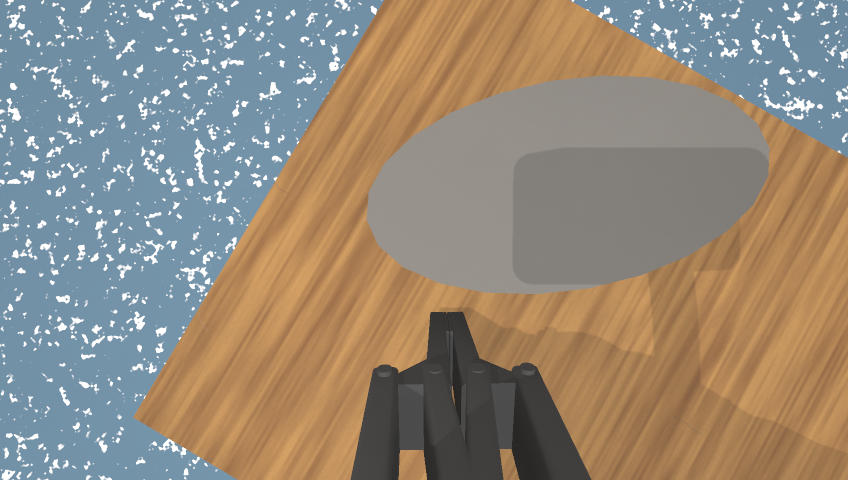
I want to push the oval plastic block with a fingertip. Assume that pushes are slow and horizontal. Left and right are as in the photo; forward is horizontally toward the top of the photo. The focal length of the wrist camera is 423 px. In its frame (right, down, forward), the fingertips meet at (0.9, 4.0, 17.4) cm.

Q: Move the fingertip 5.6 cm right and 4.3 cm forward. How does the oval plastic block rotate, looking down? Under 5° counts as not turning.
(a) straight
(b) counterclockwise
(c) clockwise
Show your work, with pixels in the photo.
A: The push goes from (446, 337) to (581, 233).
In the photo, it goes mostly right.
The center of mass is at (549, 193). Projected to the push's height, it's at (539, 198).
The push's line passes below the center of mass.
Pushing right, below the center of mass, turns it counterclockwise.
Answer: b
